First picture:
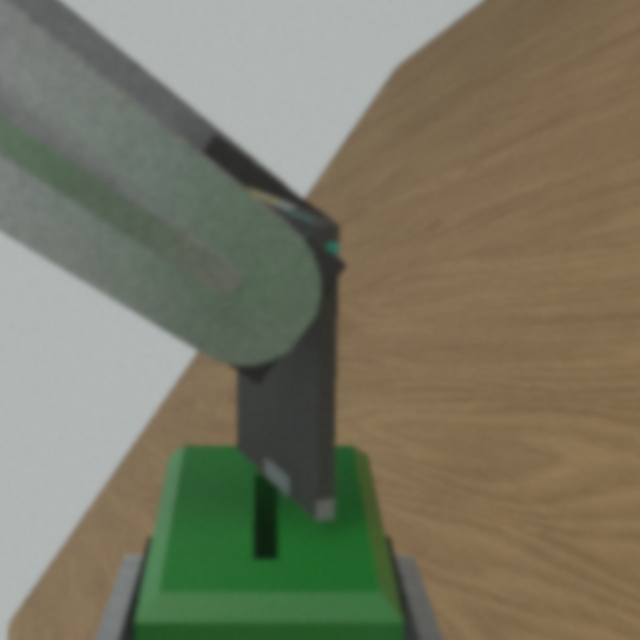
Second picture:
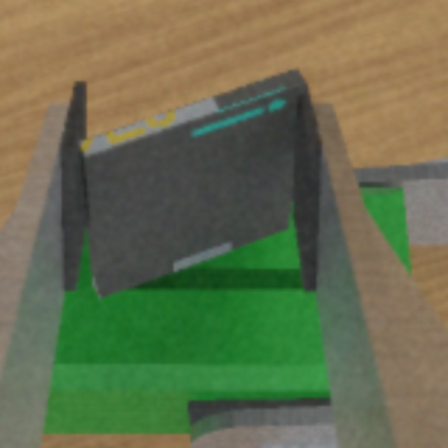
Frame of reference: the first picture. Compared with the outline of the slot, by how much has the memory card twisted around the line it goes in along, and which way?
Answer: Anticlockwise, 22.2°.
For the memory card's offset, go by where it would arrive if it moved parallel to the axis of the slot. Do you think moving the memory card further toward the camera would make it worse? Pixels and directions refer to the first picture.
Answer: No
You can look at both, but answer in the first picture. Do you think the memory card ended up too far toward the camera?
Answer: No
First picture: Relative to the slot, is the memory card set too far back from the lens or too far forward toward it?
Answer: Too far back from the lens, 4 mm.
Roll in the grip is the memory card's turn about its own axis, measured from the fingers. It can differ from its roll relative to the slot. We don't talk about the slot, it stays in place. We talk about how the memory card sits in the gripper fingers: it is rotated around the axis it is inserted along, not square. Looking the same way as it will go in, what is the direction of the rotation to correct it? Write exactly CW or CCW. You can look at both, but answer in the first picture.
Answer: CW
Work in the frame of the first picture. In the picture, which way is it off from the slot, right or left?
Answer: right
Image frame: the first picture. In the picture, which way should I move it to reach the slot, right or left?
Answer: left
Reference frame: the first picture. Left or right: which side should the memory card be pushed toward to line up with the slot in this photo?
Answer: left
